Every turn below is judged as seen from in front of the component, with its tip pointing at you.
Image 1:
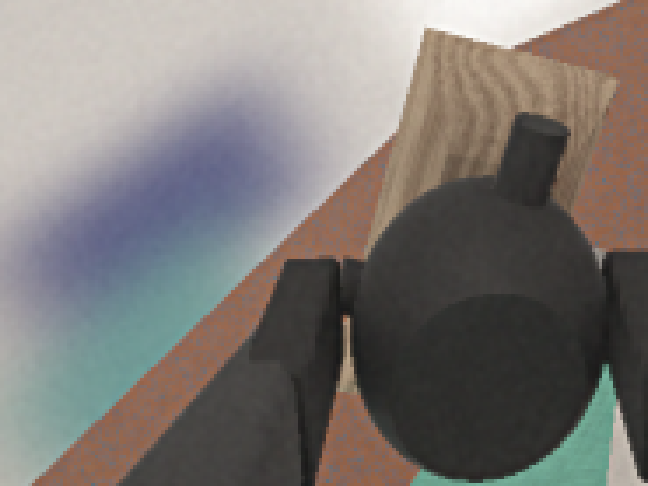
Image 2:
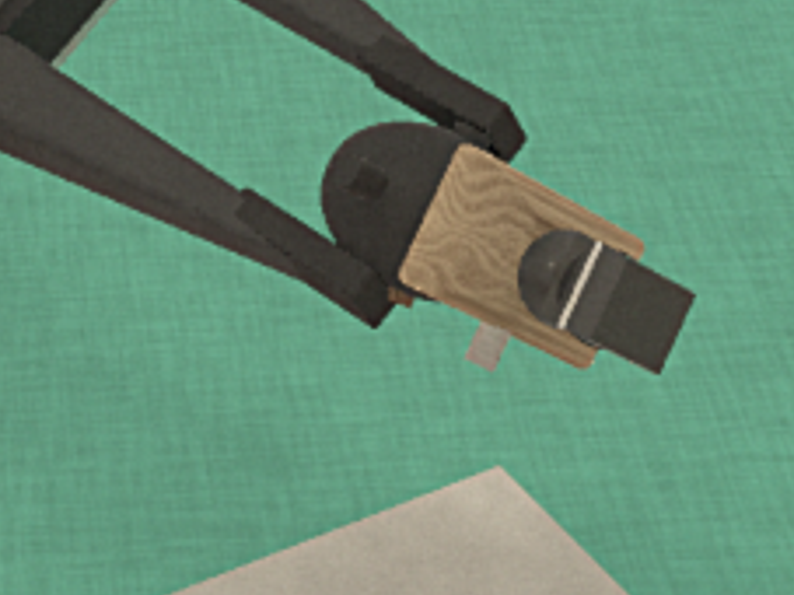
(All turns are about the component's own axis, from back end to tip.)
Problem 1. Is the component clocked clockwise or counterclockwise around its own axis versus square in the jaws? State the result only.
counterclockwise
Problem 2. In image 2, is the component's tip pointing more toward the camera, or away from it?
toward
